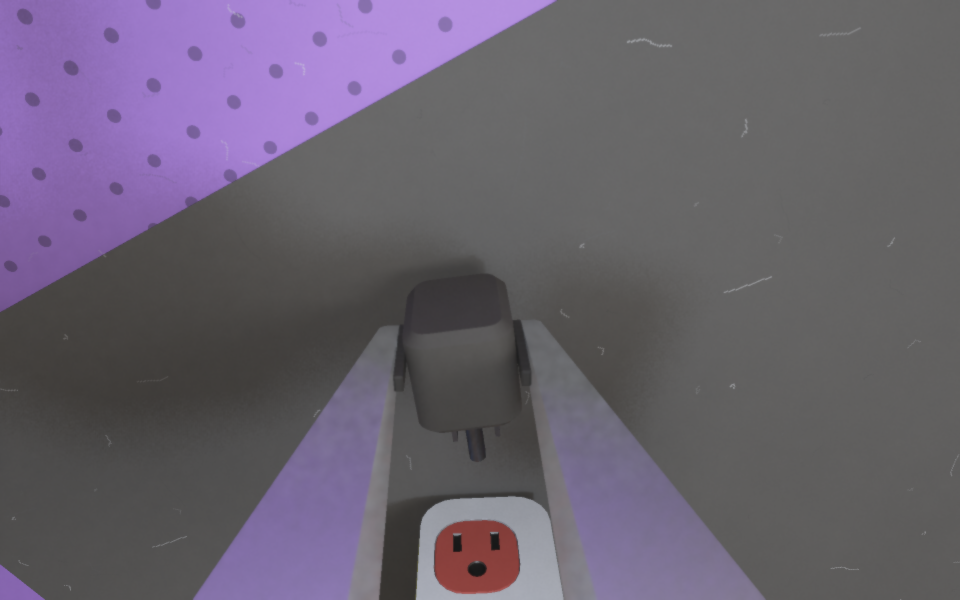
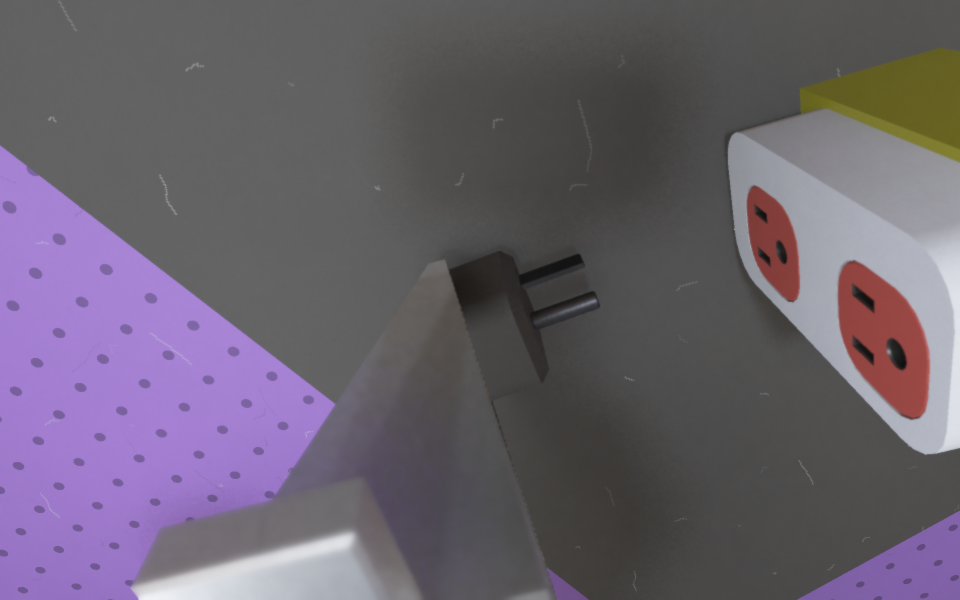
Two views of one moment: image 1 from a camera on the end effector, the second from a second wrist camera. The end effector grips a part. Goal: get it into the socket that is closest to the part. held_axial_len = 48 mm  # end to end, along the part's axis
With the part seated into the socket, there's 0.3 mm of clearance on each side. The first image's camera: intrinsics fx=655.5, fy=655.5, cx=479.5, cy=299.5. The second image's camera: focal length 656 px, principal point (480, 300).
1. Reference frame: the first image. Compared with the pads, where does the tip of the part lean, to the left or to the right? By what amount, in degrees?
5° right
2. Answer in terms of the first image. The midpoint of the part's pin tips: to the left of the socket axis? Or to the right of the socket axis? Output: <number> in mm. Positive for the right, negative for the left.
1.3
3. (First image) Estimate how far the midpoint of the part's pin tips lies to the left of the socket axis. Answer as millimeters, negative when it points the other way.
-1.3
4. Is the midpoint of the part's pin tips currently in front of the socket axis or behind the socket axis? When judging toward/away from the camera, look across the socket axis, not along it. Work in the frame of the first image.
In front
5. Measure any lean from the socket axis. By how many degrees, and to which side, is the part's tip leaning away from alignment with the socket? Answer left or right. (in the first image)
5 degrees, right
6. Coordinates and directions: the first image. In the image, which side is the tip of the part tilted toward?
Right
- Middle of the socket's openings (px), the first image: (476, 554)
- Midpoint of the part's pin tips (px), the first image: (477, 444)
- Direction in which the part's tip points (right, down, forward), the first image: [0.12, 0.88, 0.45]
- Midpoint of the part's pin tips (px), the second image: (593, 288)
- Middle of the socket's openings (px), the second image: (771, 243)
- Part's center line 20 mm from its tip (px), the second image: (521, 314)
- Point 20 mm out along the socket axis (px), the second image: (694, 263)
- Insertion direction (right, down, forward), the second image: [0.96, -0.26, -0.08]
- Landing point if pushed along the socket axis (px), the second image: (772, 240)
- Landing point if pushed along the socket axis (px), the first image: (480, 556)
